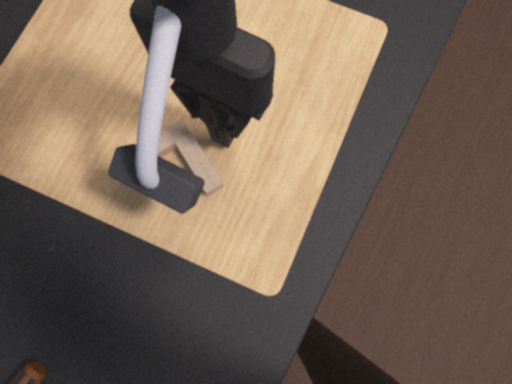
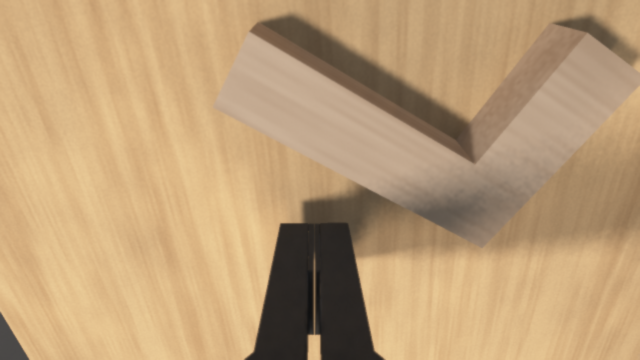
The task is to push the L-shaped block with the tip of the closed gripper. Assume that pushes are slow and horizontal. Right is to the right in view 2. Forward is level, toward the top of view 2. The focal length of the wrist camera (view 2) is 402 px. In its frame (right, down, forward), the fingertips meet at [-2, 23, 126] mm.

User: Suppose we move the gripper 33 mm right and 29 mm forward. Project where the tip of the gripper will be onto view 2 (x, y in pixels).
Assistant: [430, 172]

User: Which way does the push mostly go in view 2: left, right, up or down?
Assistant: right

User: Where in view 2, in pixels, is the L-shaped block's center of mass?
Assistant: [426, 133]

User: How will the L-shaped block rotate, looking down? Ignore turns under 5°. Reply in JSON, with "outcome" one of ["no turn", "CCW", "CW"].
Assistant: {"outcome": "CCW"}
